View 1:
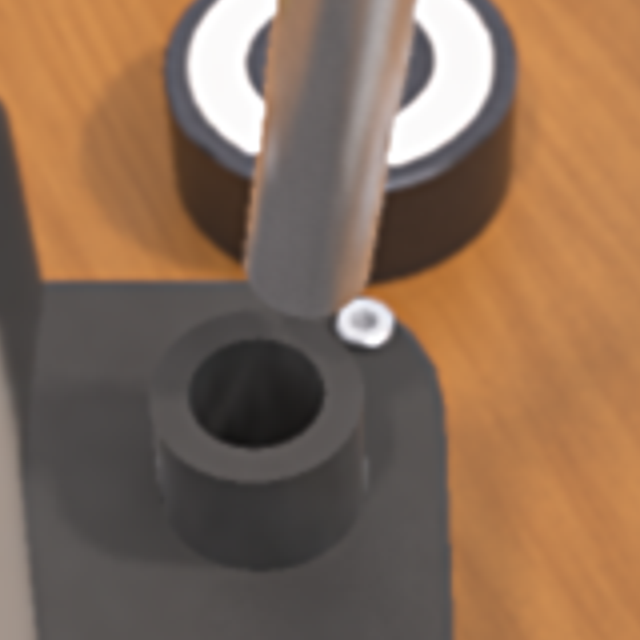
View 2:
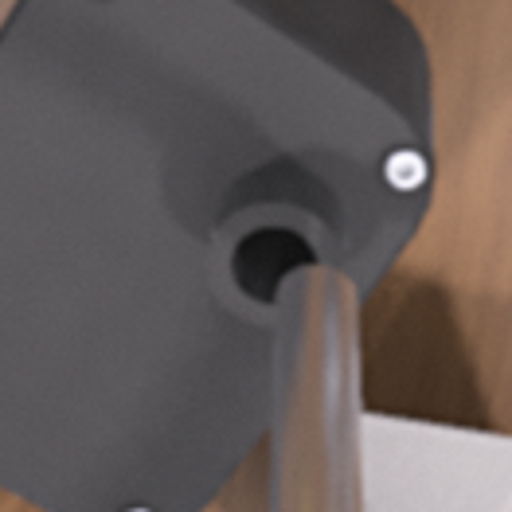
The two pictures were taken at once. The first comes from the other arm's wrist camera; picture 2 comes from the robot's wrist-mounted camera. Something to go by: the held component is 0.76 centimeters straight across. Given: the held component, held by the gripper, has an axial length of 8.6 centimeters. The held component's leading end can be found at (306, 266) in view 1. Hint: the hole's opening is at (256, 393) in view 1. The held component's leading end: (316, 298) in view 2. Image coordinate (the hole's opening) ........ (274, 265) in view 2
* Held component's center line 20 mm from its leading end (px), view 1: (337, 56)
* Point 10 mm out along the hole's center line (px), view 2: (267, 310)
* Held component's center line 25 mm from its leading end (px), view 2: (317, 465)
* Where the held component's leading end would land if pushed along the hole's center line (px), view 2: (320, 260)
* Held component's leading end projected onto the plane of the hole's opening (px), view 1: (309, 353)

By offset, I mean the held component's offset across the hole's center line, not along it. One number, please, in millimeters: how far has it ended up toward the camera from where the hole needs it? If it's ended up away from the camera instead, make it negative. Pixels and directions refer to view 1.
-3 mm

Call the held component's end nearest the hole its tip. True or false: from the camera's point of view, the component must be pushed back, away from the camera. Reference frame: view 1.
False

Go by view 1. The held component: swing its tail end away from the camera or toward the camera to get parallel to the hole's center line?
Away

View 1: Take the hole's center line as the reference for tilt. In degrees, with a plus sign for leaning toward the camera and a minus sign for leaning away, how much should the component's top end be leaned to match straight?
-5°

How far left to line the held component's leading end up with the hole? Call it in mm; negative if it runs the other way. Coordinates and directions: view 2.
4
